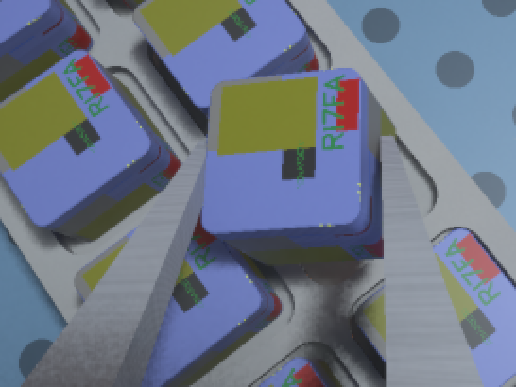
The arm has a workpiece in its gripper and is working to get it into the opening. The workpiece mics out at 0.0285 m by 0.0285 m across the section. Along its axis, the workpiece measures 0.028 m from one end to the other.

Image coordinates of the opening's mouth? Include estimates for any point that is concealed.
(339, 185)

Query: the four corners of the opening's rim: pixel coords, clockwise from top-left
(232, 173), (354, 81), (448, 198), (323, 297)

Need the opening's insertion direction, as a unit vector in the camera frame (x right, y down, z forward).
[0.04, 0.30, 0.95]

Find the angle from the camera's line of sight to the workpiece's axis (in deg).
24 degrees

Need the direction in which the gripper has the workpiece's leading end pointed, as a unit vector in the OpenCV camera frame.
[0.23, 0.39, 0.89]

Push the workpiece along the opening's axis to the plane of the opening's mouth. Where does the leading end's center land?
(339, 209)

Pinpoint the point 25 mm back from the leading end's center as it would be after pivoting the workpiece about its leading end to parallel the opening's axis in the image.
(312, 167)

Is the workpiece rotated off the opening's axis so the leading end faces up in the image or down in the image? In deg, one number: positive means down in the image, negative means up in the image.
6

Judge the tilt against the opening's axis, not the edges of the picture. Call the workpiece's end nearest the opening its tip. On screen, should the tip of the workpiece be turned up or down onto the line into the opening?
up

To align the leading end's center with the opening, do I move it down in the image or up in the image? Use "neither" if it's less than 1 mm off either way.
up

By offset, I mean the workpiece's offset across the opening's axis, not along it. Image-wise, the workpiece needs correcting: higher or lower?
Higher

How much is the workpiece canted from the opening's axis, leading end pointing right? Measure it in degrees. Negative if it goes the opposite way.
11
